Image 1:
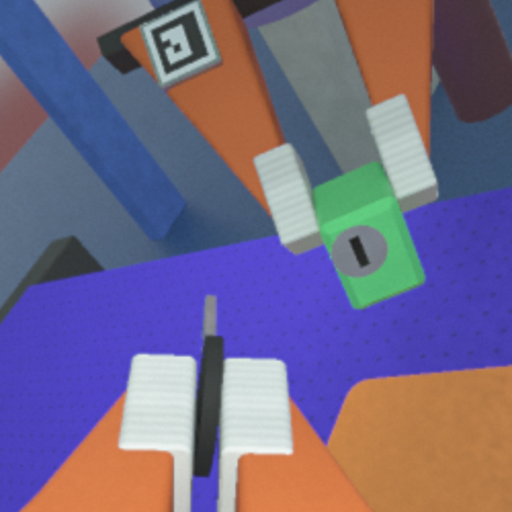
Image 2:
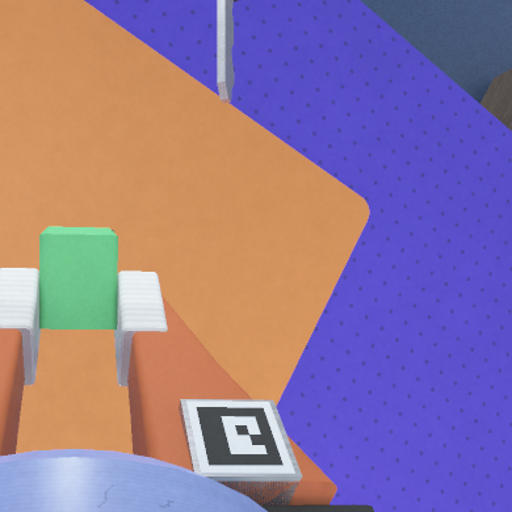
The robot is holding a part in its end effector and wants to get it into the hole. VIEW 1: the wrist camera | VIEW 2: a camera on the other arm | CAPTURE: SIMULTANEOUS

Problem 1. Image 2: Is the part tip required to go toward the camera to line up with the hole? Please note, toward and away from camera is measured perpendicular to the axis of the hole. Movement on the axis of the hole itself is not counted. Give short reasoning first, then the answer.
Image 2: tip at (225, 101), hole at (88, 231)
Image 1: tip at (209, 304), hole at (359, 251)
Let g be the gap along the axis, d the offset away from image 2's camera, and s the offset to the right in image 2
s ≈ 33.3 mm
In image 2 it looks 30.5 mm out along the axis: 0.99 g - 0.14 d + 0.02 s = 30.5
In image 1 it looks 0.8 mm out along the axis: 0.45 g + 0.89 d - 0.06 s = 0.8
Solving: g = 28.5 mm, d = -11.3 mm
Answer: no

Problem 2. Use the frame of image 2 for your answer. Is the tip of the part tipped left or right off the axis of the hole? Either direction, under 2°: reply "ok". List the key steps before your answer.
Tip at (225, 101)
20 mm back along its center line: (226, 13)
If it were straight, that would be at (226, 14)
The difference has a component of 1.1 px left
At about 4.37 px/mm, that's 1.1 / 4.37 = 0.3 mm
Its tail end leans asin(0.3 / 20) = 1° that way, so its tip points right
Answer: ok

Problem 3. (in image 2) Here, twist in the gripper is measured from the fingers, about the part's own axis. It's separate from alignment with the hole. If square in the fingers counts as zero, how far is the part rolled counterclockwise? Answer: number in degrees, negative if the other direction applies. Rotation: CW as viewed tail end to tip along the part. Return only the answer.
-5

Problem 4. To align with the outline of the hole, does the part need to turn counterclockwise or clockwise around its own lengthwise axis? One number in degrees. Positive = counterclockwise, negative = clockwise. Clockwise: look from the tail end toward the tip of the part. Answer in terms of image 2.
34

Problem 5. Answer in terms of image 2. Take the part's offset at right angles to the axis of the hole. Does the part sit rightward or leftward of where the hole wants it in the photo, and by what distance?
Rightward, 33.3 mm

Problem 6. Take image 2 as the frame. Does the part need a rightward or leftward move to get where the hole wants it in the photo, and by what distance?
Leftward, 33.3 mm
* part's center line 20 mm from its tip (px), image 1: (208, 356)
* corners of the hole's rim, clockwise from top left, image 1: (348, 239), (358, 235), (370, 264), (360, 268)
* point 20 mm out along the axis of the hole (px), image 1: (371, 292)
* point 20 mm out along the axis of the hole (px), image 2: (89, 154)
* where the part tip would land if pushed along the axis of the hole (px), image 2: (224, 224)
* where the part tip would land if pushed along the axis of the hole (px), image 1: (211, 244)

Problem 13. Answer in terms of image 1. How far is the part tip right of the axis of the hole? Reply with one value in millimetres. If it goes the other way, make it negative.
-34.5

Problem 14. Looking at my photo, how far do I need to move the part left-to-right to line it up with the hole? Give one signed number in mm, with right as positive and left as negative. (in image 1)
+34.5 mm
